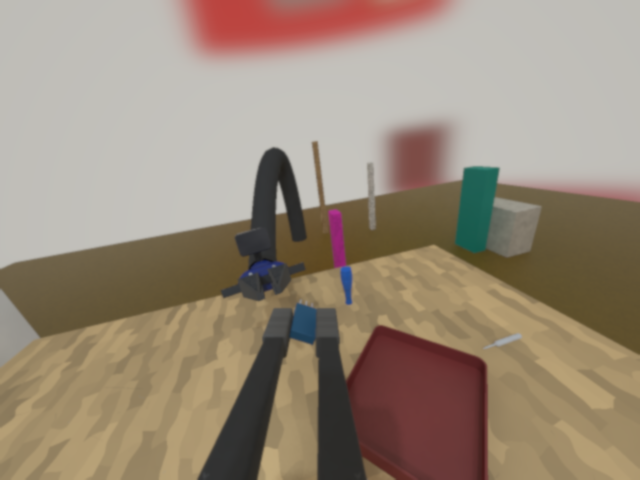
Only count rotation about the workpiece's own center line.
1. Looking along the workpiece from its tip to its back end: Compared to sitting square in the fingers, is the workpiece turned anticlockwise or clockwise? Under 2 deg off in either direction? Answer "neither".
Anticlockwise

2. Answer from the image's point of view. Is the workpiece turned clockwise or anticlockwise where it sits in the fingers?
Clockwise

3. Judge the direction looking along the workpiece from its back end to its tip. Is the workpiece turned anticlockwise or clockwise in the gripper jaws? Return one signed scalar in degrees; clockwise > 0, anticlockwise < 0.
20
